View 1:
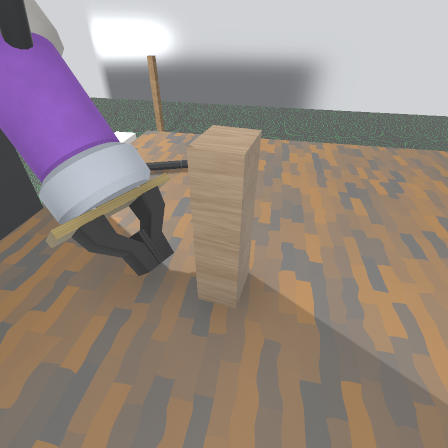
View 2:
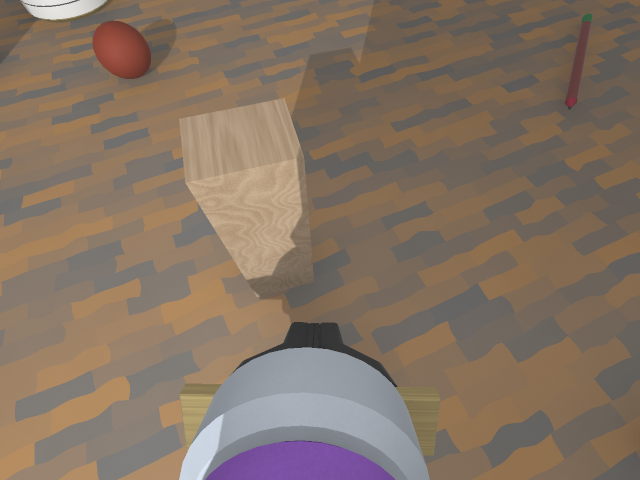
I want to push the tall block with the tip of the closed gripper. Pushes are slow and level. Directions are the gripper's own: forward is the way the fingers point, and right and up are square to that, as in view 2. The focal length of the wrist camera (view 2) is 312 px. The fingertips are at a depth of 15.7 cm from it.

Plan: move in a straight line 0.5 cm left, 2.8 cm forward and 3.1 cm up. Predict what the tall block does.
It slides, and turns counterclockwise by about 35° (seen from above).

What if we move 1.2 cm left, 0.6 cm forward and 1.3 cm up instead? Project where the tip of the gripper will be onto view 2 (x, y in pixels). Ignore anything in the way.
(291, 311)

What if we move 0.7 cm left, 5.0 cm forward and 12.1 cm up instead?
(305, 99)
